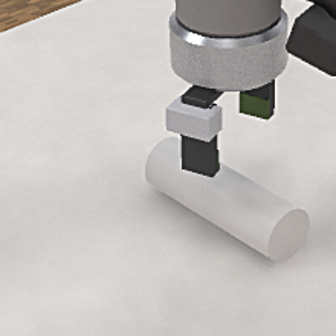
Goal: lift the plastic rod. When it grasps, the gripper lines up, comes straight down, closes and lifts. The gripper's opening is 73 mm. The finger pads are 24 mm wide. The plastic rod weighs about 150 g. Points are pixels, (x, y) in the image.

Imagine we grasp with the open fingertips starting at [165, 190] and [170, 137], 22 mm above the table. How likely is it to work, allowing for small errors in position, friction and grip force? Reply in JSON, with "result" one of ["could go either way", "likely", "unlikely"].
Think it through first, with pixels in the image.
Way in: a finger hits the plastic rod at [180, 182].
Answer: {"result": "unlikely"}
